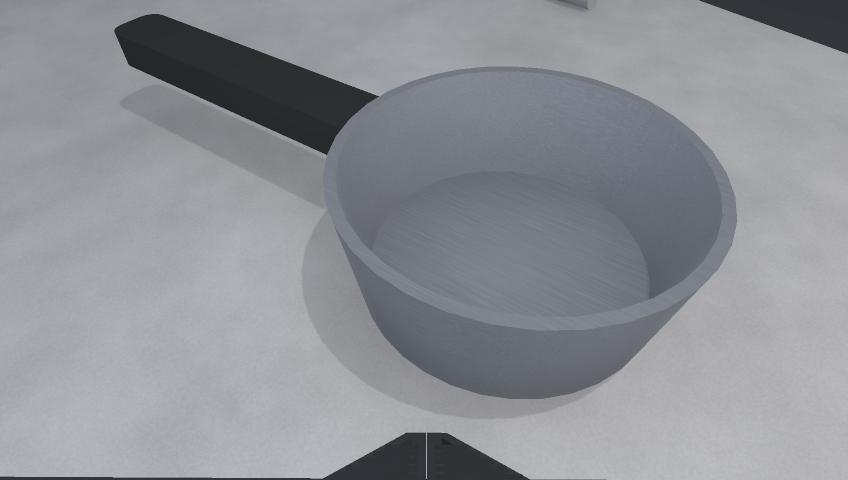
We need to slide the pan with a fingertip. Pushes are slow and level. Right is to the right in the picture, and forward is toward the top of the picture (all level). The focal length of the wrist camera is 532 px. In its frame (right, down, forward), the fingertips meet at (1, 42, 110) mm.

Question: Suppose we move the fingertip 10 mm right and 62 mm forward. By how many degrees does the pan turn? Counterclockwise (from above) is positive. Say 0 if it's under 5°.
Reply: 0

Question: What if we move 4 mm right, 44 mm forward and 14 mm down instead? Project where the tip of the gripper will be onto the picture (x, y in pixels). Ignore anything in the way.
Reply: (439, 308)
